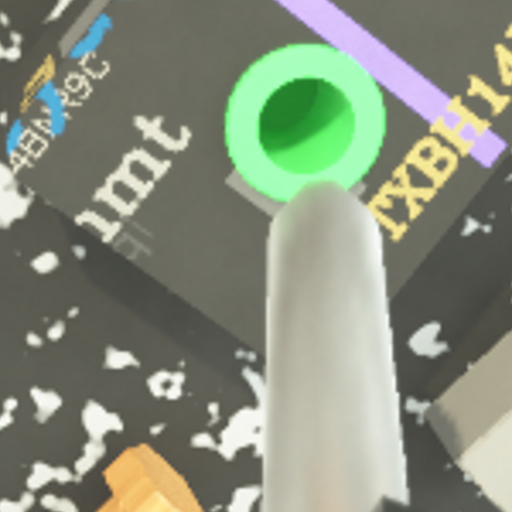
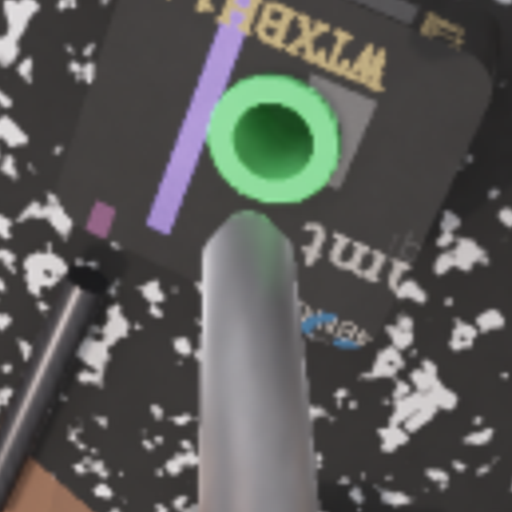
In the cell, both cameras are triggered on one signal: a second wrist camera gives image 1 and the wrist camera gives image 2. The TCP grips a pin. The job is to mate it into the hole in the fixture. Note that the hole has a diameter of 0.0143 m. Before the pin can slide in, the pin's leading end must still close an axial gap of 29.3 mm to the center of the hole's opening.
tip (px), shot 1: [322, 204]
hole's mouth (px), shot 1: [306, 126]
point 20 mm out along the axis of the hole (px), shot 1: [338, 165]
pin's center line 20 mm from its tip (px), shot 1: [326, 300]
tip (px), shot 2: [247, 231]
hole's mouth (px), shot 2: [272, 141]
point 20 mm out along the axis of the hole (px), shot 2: [242, 186]
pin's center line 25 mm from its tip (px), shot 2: [251, 330]
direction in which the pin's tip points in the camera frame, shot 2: [0.01, -0.37, 0.93]
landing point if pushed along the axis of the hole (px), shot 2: [291, 161]
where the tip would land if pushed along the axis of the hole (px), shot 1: [277, 141]
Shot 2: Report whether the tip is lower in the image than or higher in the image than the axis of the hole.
lower
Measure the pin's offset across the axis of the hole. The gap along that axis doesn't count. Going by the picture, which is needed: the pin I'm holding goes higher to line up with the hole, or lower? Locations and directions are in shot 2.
higher
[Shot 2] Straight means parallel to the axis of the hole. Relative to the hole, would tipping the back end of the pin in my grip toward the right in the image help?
No
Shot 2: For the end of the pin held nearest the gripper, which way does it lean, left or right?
right
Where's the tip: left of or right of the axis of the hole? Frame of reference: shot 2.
right
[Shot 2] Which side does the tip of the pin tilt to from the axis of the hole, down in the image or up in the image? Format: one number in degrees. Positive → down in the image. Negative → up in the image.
-6
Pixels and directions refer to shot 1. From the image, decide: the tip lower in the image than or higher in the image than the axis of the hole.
lower
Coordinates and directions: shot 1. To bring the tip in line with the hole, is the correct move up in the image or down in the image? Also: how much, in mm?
up, 2.0 mm
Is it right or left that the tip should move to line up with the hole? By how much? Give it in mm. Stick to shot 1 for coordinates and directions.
right, 4.2 mm
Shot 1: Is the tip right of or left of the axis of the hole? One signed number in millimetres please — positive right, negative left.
-4.2
